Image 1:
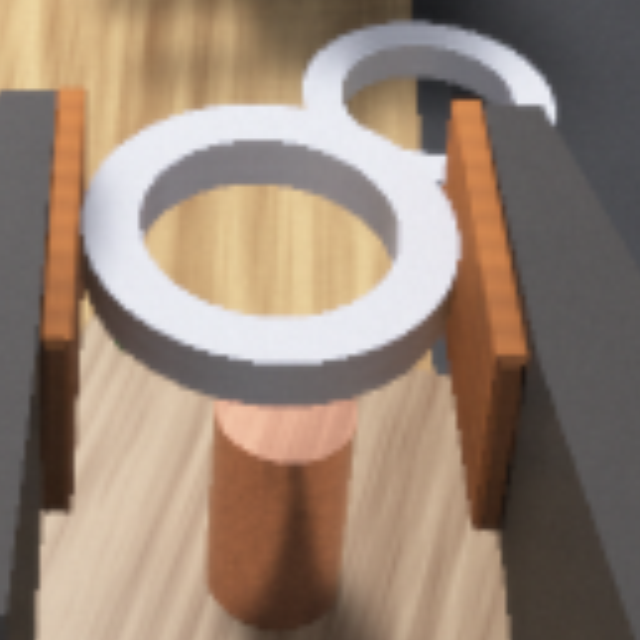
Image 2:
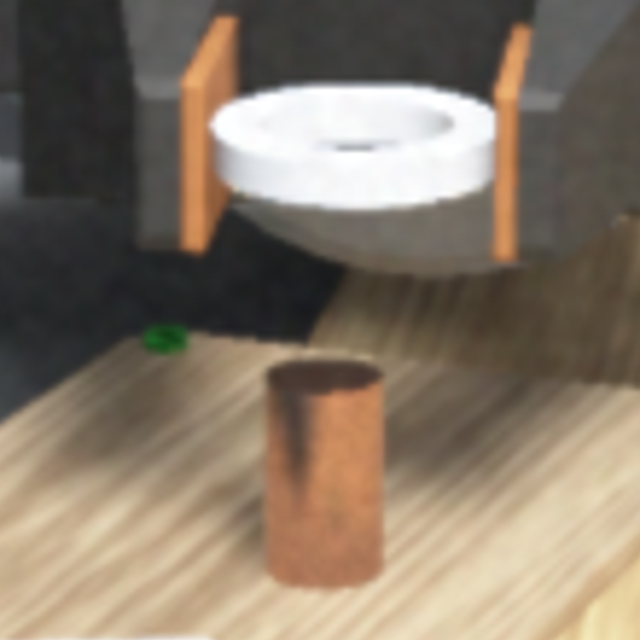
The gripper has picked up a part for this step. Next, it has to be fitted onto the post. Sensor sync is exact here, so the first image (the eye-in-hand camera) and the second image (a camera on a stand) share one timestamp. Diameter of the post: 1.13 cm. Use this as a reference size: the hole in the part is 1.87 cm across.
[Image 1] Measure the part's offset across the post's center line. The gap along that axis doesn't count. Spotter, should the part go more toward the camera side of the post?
No

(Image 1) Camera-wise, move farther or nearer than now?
Farther

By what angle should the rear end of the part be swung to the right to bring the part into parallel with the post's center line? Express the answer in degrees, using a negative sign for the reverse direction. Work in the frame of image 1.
0

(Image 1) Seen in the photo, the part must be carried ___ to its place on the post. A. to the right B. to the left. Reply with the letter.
A
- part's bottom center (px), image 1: (265, 270)
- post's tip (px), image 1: (285, 407)
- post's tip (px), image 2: (323, 375)
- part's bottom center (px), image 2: (357, 168)
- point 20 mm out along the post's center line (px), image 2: (322, 171)
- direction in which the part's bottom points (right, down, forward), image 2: [-0.02, 0.95, 0.30]
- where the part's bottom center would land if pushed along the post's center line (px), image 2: (358, 359)
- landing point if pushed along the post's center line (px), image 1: (252, 454)

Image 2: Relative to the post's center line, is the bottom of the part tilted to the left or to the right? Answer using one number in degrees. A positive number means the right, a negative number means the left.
0

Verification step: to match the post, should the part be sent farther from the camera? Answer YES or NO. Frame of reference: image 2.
NO

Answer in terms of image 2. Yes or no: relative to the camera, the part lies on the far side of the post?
Yes
